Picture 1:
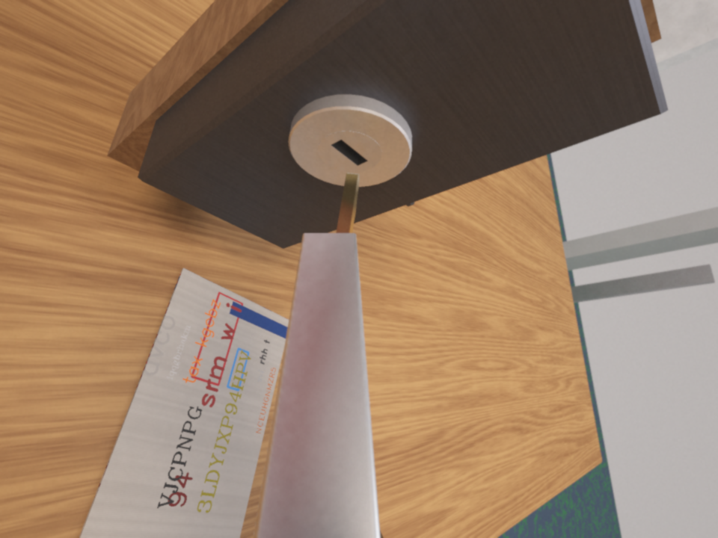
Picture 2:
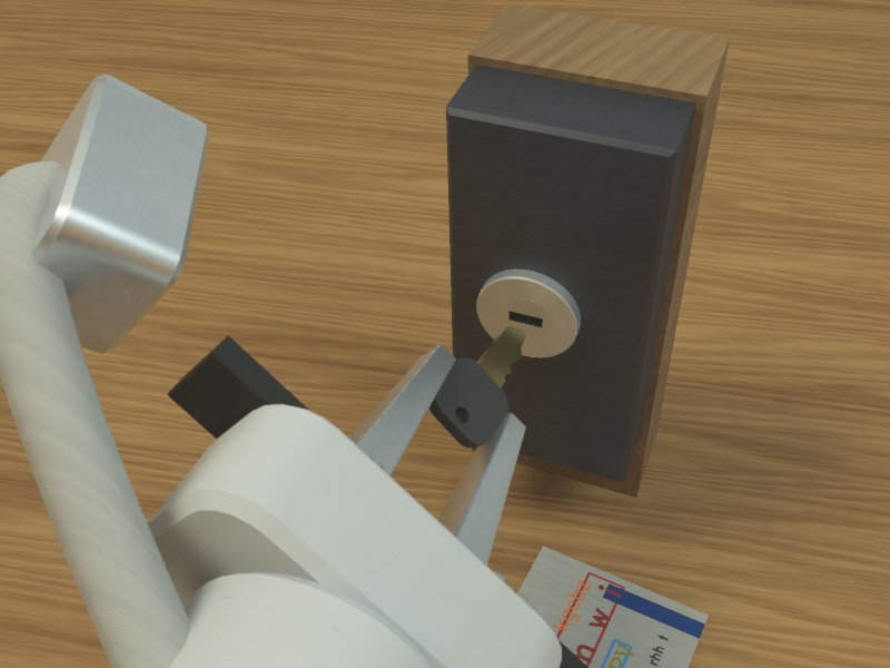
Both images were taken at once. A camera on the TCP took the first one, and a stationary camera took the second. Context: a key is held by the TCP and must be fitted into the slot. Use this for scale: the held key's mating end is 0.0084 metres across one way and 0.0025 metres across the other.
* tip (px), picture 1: [353, 177]
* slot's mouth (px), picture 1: [349, 153]
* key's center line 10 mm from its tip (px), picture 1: [348, 213]
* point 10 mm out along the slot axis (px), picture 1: [346, 190]
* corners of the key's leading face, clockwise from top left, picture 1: [348, 172], [359, 173], [359, 181], [348, 180]
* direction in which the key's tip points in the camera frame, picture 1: [0.11, -0.85, 0.51]
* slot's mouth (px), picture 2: [525, 319]
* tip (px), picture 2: [520, 333]
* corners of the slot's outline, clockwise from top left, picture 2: [509, 310], [542, 318], [542, 328], [508, 319]
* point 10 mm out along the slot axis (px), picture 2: [513, 344]
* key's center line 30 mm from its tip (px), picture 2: [465, 406]
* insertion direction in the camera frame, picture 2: [0.36, -0.65, 0.67]
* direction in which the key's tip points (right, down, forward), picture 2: [0.48, -0.58, 0.66]
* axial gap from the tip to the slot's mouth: 7 mm
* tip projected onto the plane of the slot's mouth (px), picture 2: [528, 316]
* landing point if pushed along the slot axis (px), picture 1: [355, 152]
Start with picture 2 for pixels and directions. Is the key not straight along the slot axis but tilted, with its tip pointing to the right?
yes
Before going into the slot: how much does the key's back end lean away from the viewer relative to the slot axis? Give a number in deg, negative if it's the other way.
-1
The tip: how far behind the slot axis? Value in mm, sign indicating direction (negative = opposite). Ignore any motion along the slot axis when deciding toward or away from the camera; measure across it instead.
-1
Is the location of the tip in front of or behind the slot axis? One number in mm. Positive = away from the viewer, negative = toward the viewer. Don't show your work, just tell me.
-1
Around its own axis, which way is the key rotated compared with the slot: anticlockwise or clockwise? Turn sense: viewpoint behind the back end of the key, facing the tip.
clockwise
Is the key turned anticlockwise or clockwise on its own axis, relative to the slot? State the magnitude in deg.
clockwise, 41°
